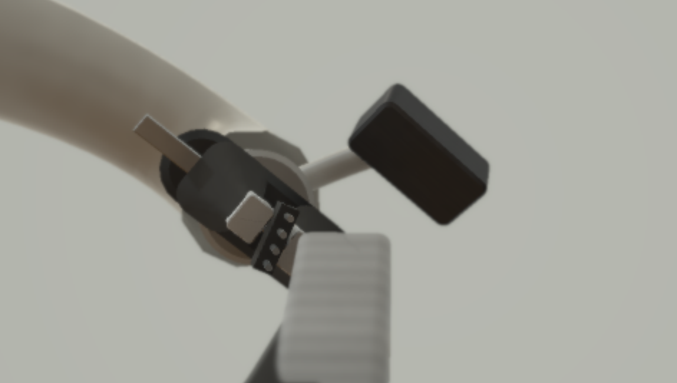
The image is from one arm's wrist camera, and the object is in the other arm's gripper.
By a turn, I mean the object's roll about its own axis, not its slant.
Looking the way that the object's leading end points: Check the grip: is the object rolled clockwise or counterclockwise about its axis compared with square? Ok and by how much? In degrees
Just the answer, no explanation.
15 degrees clockwise

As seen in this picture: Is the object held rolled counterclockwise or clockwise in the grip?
Counterclockwise

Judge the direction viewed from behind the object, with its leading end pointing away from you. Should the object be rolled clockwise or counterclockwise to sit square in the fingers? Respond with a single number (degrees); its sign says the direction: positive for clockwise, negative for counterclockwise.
-15
